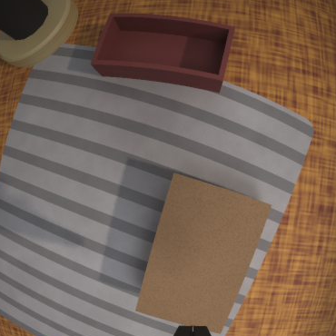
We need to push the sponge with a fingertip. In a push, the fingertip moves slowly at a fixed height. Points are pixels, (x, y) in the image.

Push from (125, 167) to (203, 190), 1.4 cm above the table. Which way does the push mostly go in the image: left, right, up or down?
right

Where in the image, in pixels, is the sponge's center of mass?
(199, 255)

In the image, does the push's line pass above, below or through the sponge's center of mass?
Above it

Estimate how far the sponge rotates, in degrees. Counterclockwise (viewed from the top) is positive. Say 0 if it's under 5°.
-22
